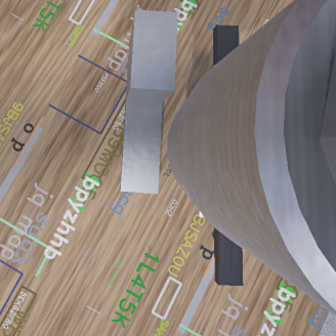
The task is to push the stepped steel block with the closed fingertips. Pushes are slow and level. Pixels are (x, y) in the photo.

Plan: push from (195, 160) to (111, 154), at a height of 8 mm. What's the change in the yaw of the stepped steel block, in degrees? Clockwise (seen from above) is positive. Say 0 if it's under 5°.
38

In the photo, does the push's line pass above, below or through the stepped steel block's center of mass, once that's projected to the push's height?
Below it
